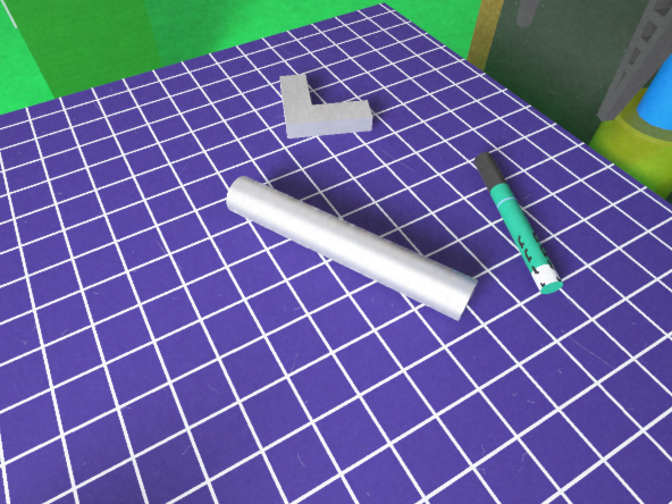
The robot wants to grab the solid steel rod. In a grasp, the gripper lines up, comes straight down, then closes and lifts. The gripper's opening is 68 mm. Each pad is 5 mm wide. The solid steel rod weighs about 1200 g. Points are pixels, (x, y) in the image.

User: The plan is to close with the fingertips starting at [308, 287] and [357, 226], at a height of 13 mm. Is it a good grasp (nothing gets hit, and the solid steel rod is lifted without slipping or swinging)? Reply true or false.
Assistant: true
